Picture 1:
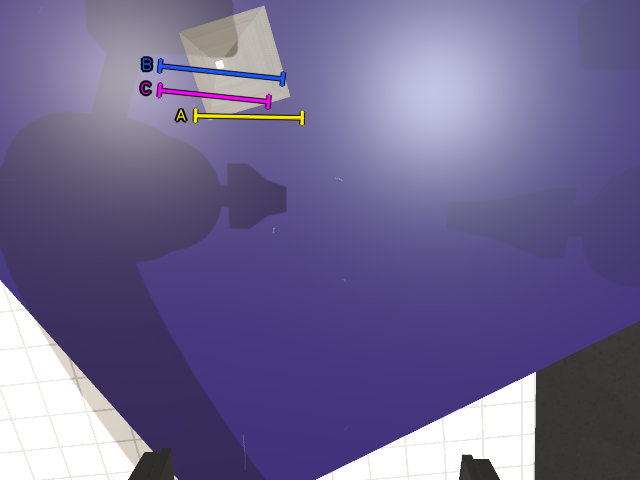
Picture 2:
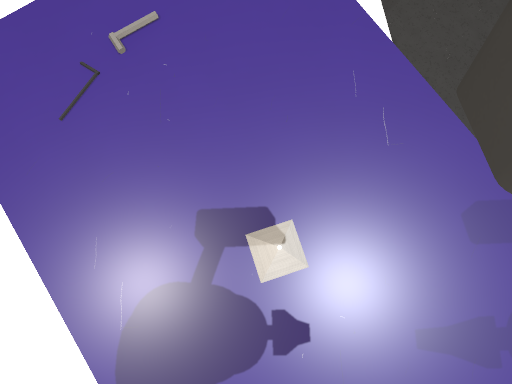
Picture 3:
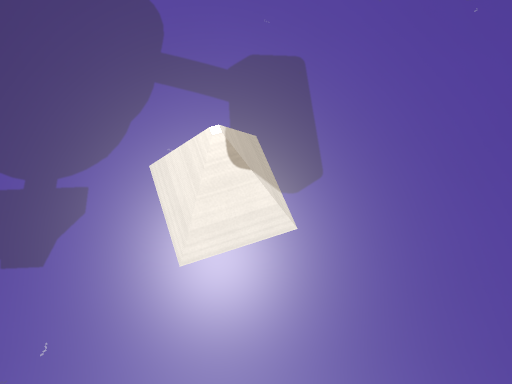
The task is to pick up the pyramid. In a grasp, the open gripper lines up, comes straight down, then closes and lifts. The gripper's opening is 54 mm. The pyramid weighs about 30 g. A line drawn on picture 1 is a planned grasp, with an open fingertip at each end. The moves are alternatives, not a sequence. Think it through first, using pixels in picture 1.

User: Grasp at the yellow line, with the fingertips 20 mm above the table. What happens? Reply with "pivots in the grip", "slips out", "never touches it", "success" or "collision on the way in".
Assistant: Open fingertips: (195, 115) and (302, 117)
Way in: clear.
Between the pads: nothing. They close 2 mm to the side of it.
Answer: never touches it

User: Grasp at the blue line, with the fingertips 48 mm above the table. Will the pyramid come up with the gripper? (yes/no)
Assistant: Open fingertips: (160, 65) and (282, 79)
Way in: clear.
Between the pads: nothing. They close 5 mm short of it.
Answer: no
